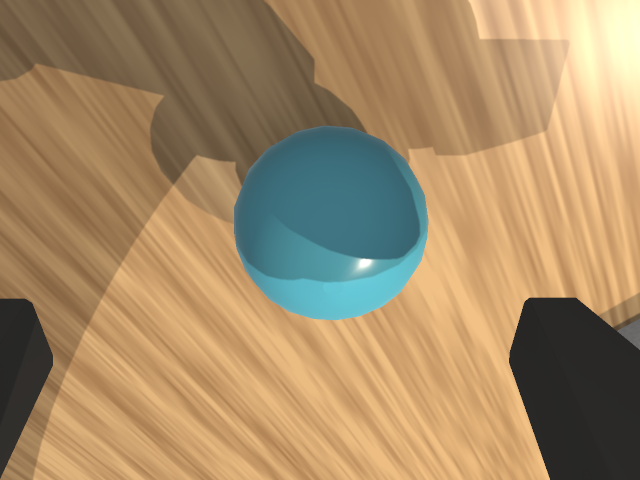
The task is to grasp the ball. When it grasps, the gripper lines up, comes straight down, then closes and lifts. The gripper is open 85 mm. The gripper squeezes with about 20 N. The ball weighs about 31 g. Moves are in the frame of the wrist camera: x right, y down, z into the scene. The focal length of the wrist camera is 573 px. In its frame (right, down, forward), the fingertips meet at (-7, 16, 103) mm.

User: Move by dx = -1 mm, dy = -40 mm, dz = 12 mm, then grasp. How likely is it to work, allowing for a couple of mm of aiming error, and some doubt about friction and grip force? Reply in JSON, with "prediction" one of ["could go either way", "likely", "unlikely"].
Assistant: {"prediction": "unlikely"}

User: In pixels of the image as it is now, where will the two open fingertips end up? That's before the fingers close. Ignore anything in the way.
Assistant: (67, 122) and (491, 122)
